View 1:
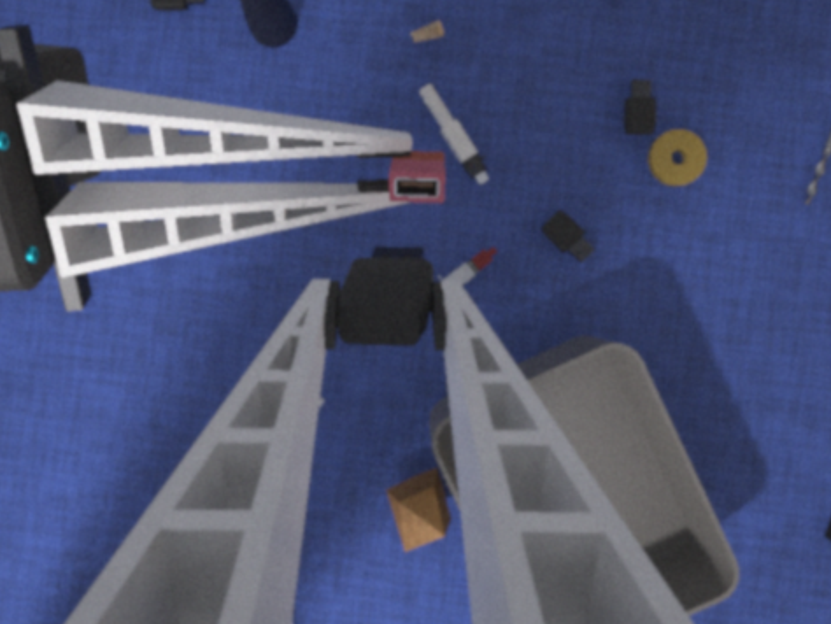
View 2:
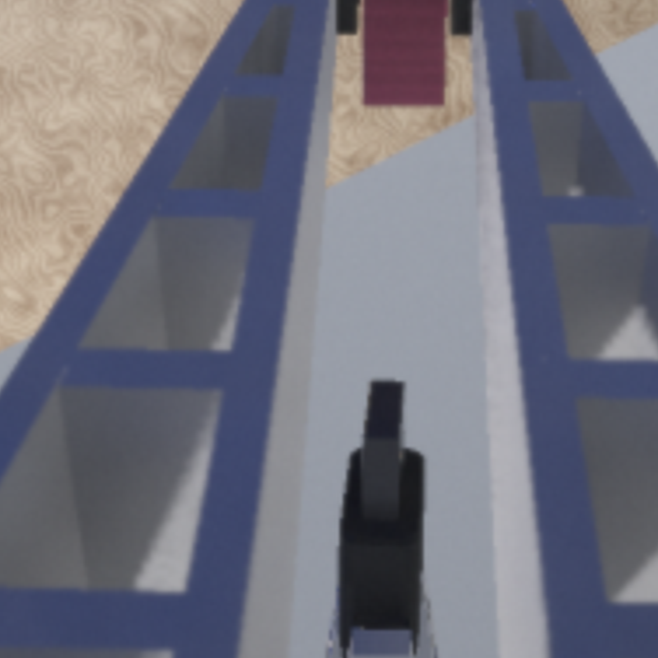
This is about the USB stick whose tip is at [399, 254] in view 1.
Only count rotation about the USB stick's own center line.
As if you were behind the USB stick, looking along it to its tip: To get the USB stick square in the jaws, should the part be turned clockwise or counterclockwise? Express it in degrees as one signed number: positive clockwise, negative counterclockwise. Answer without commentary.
4
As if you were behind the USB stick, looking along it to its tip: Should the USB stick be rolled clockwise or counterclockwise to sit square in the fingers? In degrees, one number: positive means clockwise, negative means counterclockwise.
4
